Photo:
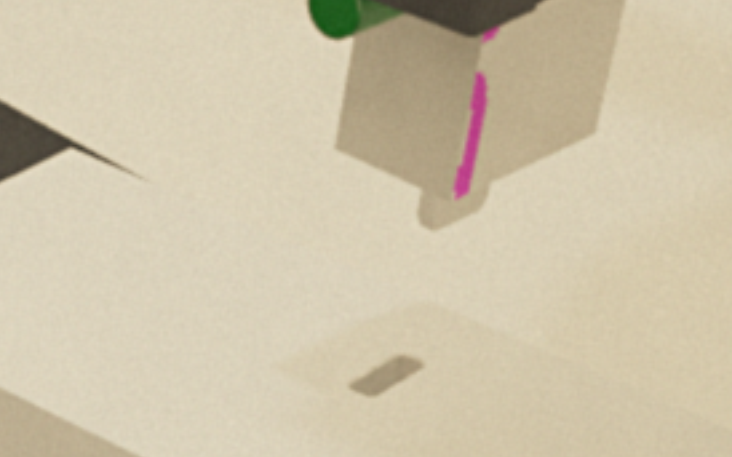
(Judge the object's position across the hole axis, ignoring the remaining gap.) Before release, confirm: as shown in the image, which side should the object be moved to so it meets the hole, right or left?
Left
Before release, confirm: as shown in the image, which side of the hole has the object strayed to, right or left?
Right
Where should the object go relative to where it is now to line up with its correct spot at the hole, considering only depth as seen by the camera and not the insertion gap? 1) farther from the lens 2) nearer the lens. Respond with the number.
1
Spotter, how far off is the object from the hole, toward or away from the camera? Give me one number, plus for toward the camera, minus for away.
+1.0 mm
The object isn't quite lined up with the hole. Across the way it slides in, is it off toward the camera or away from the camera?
toward
